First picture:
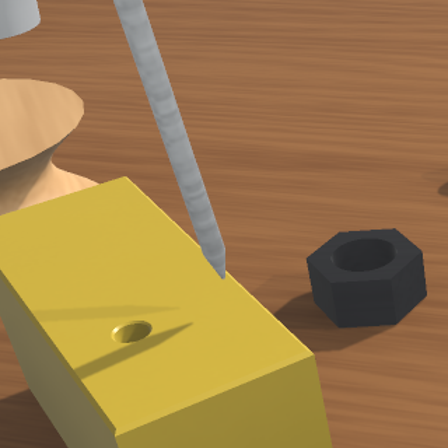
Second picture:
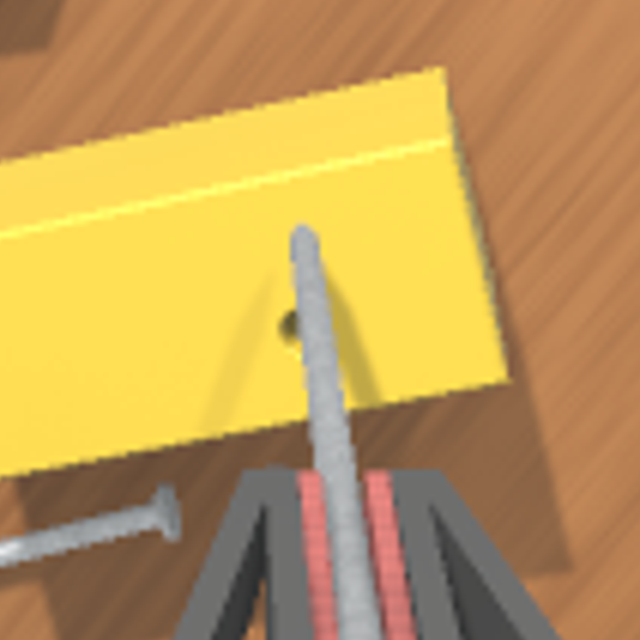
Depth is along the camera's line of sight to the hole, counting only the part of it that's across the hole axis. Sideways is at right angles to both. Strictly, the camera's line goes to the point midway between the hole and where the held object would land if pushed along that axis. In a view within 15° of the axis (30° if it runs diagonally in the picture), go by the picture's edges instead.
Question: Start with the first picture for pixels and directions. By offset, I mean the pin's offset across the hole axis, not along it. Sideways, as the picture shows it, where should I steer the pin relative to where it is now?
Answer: Further left
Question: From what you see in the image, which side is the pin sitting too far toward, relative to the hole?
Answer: The right
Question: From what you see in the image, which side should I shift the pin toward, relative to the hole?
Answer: The left
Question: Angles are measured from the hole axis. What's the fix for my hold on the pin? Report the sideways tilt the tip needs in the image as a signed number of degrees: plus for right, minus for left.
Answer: -5°
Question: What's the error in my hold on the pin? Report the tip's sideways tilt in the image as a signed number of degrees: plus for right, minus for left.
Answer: 5°
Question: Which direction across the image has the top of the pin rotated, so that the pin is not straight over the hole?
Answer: Left
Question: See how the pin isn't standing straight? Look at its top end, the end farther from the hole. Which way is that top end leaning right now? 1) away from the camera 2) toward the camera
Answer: 2
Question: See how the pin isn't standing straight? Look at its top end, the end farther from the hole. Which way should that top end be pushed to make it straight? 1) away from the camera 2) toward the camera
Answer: 1
